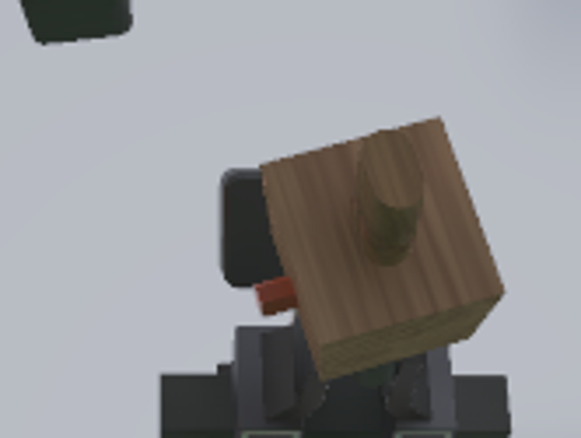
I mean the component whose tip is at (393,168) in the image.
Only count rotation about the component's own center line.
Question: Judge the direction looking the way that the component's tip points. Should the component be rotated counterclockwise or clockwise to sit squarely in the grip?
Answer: counterclockwise
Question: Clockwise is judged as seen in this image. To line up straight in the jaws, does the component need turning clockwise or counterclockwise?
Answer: clockwise
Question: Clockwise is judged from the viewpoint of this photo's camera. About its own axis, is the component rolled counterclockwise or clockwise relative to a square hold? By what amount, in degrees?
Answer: 15° counterclockwise
